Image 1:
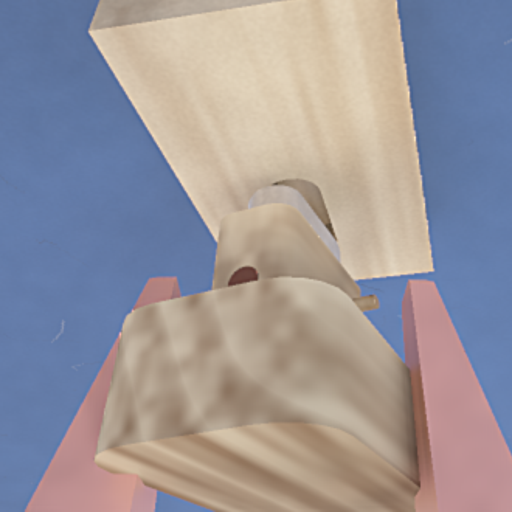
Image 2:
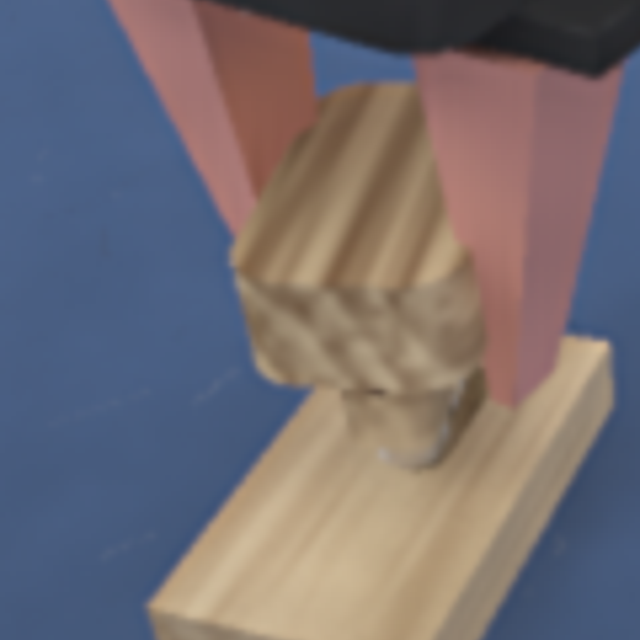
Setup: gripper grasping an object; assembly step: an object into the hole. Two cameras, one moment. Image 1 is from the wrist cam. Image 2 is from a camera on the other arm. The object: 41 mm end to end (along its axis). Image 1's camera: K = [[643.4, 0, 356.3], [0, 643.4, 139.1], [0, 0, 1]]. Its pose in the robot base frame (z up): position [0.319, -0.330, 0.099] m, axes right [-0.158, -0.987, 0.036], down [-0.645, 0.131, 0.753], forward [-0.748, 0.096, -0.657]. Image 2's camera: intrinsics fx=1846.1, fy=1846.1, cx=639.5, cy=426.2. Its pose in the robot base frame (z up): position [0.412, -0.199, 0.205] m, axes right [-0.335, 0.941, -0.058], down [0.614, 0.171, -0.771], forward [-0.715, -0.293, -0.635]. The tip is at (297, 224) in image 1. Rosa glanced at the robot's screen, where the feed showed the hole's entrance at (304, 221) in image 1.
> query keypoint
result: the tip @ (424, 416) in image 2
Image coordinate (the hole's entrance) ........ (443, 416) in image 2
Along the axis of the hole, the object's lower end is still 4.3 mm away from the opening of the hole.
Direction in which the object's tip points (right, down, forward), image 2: [0.05, 0.77, 0.63]
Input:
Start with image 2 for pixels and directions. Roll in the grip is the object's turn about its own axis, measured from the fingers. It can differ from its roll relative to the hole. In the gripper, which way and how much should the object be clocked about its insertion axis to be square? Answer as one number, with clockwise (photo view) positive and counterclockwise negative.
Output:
25°
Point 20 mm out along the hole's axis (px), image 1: (302, 324)
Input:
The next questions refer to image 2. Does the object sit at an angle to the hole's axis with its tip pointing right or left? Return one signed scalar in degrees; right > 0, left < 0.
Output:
0
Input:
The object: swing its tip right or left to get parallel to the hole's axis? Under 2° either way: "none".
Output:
none
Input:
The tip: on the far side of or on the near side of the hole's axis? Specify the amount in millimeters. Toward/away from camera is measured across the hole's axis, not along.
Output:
5 mm to the near side
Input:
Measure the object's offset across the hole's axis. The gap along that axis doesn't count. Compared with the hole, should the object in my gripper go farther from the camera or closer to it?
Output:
It should go farther from the camera.
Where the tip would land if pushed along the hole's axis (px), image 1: (297, 203)
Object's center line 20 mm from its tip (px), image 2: (405, 303)
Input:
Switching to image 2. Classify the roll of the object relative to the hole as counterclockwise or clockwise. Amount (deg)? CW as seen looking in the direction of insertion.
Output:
11° counterclockwise
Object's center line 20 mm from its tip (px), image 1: (293, 336)
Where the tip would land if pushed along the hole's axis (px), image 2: (428, 438)
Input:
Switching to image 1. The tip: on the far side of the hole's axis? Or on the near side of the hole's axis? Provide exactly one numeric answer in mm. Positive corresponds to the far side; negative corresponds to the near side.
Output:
-5
